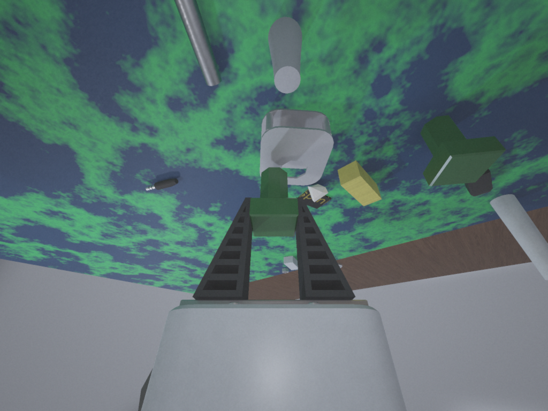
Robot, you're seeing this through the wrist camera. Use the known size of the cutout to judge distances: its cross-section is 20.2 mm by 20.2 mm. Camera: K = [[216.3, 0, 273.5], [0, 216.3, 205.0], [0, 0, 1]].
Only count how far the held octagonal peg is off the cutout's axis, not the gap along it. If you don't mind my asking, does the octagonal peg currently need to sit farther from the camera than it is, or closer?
farther
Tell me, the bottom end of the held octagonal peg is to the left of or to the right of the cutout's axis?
Left
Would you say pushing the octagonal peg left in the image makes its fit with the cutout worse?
Yes
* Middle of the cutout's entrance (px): (294, 169)
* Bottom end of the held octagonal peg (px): (274, 176)
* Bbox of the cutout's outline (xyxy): [281, 160, 307, 178]
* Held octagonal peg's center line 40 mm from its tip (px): (273, 221)
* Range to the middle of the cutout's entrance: 17.7 cm
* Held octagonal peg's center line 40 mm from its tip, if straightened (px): (273, 221)
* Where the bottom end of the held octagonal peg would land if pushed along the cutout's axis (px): (274, 167)
